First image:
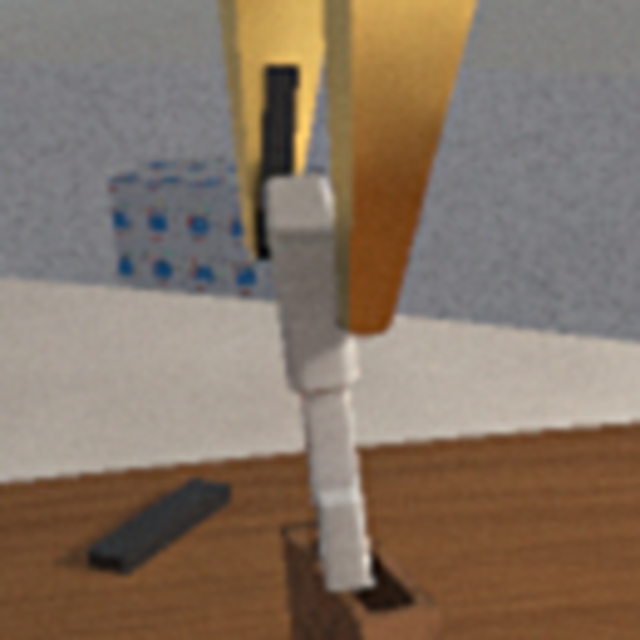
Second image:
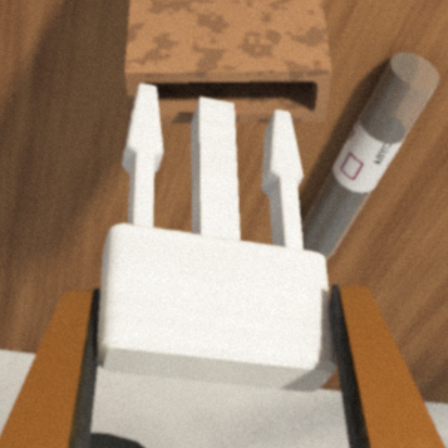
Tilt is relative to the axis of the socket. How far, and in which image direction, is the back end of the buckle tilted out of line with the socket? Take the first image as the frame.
2.3° to the left
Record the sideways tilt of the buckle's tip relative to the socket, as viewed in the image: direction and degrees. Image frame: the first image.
Right, 2.3°
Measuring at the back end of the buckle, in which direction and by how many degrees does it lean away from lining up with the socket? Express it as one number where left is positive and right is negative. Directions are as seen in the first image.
+2.3°
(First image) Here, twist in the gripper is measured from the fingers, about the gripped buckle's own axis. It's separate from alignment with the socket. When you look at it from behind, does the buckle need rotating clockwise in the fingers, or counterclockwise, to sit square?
counterclockwise
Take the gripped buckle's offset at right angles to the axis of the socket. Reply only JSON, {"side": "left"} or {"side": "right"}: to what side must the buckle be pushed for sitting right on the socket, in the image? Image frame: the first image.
{"side": "right"}
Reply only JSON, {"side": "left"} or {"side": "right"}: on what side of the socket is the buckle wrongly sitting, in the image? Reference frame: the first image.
{"side": "left"}
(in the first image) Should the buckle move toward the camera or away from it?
toward
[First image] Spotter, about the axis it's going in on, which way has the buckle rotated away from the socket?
Clockwise
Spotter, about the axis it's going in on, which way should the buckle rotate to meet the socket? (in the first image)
Counterclockwise
